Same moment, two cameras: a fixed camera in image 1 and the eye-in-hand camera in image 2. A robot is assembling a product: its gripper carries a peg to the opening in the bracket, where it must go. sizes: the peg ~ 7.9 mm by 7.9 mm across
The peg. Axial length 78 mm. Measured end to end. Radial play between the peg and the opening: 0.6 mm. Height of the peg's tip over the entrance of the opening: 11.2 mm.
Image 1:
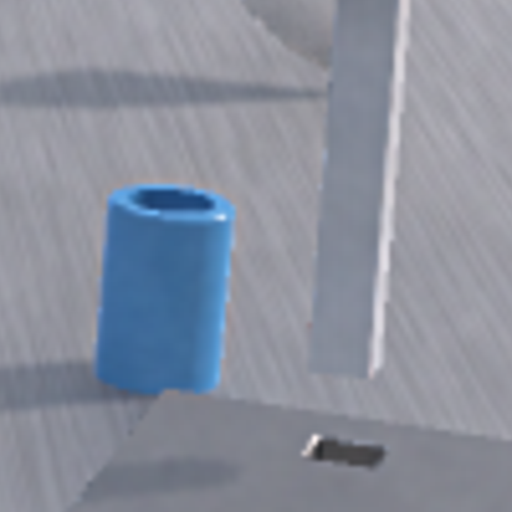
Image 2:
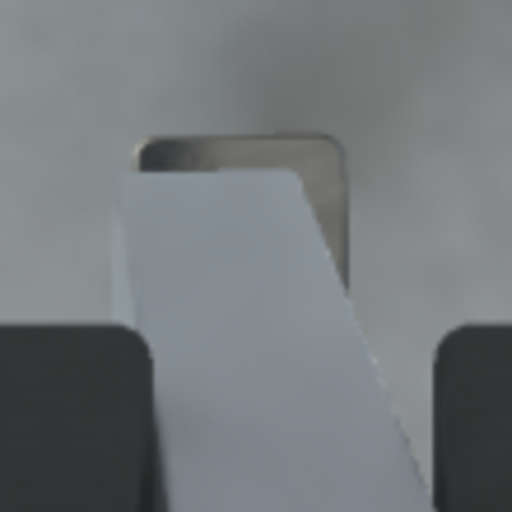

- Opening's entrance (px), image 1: [345, 452]
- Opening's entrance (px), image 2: [240, 241]

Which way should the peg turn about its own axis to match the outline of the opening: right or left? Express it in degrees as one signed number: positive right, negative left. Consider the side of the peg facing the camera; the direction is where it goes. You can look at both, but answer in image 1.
1
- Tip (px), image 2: [205, 264]
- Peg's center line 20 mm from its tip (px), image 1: [356, 209]
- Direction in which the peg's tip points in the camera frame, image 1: [-0.05, 0.91, 0.40]
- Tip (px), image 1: [343, 368]

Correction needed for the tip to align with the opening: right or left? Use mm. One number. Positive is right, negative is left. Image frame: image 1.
1.4

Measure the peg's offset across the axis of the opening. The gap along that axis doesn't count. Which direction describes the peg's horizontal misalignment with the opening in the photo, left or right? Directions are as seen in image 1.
Left

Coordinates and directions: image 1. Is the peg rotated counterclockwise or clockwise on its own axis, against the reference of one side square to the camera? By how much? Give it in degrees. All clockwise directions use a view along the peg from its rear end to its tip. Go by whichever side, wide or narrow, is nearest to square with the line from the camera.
Unclear from this view: somewhere between 17° clockwise and 21° counterclockwise. A closer look or another angle would help.
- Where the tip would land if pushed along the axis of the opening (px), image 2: [209, 215]
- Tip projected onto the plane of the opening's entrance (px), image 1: [334, 453]

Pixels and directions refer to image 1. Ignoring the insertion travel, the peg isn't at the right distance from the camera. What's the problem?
It's too close to the camera.

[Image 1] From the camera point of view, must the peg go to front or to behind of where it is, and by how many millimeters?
To behind, 1.1 mm

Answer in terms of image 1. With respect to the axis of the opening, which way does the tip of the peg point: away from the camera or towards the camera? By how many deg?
Towards, 4°
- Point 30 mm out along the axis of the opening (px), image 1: [370, 220]

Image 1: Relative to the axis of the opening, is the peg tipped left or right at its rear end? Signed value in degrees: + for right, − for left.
-2

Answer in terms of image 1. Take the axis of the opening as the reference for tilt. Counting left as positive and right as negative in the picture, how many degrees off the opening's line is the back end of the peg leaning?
2°
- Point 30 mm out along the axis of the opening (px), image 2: [232, 386]
